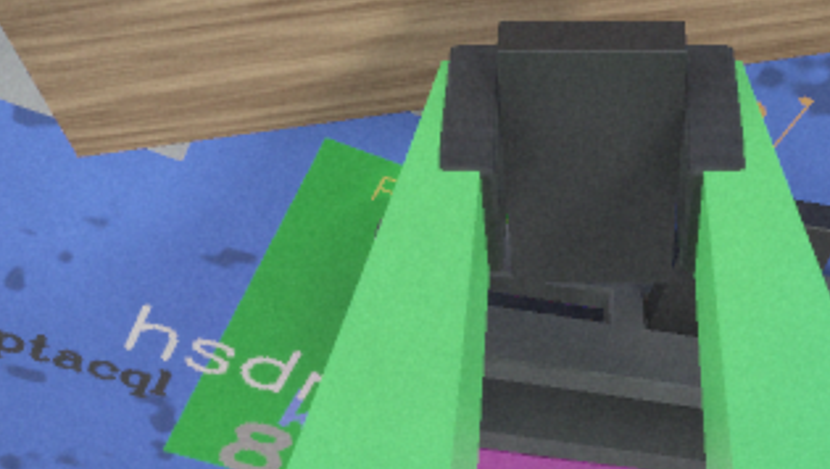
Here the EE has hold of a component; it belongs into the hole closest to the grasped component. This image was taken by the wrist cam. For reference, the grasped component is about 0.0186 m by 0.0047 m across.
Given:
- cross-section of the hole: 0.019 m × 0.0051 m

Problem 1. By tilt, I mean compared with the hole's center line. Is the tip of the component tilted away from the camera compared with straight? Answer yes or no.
yes

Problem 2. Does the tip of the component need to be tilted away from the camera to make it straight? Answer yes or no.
no

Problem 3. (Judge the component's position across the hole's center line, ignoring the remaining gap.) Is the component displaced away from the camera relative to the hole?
No

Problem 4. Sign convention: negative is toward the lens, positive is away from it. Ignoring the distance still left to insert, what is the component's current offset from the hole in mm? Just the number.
-7

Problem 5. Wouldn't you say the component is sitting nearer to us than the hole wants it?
Yes

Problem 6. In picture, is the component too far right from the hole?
Yes

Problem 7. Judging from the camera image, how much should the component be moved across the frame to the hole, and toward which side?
5 mm toward the left

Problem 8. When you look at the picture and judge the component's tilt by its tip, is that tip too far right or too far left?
The tip is too far right.
